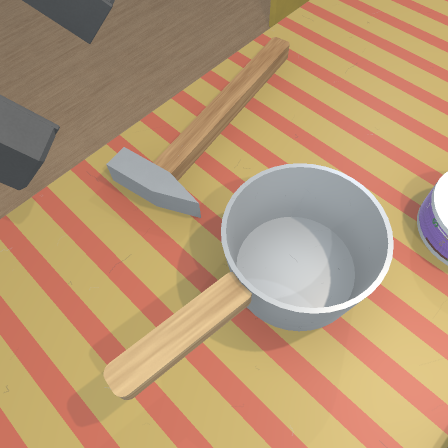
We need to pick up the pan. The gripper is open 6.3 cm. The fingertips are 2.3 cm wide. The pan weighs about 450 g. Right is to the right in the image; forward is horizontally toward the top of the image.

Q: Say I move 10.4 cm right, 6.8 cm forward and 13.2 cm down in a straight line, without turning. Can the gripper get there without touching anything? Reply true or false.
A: true
